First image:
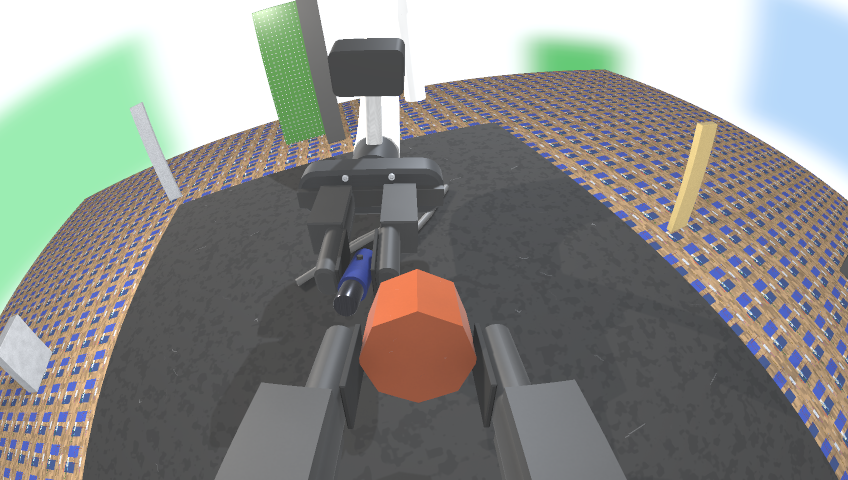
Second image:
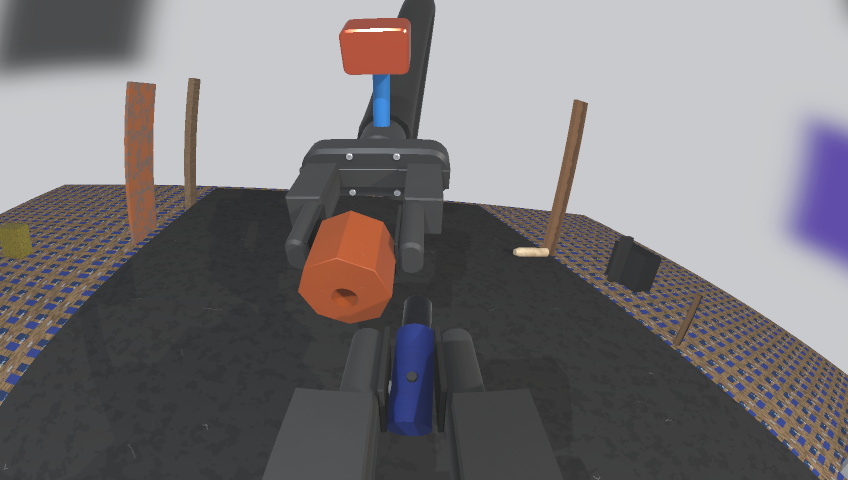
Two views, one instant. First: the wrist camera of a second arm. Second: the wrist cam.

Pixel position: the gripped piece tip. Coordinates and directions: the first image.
(344, 306)
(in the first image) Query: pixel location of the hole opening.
(416, 317)
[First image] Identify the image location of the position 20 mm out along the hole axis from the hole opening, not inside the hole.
(416, 296)
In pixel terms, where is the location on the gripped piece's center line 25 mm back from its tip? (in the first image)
(355, 283)
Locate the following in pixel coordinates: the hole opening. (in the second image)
(344, 298)
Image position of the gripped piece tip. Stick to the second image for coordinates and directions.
(418, 303)
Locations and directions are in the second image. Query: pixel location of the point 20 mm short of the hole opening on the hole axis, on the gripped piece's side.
(337, 332)
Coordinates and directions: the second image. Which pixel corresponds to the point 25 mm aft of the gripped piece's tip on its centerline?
(414, 350)
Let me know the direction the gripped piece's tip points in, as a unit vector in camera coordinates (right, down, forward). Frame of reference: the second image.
[0.05, -0.63, 0.77]
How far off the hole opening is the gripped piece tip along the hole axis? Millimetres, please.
4.4 mm
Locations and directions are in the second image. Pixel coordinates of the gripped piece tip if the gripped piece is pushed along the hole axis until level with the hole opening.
(418, 296)
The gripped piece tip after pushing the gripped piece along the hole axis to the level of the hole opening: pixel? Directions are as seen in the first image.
(343, 310)
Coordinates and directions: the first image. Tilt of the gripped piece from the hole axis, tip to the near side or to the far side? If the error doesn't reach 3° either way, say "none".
none
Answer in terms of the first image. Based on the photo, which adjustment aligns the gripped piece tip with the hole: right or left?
Right
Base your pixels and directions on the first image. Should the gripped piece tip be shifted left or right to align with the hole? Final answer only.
Right
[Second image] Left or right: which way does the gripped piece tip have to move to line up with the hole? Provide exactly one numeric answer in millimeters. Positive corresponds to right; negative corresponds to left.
-33.7
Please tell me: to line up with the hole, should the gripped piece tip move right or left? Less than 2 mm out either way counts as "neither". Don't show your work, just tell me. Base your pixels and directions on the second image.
Left
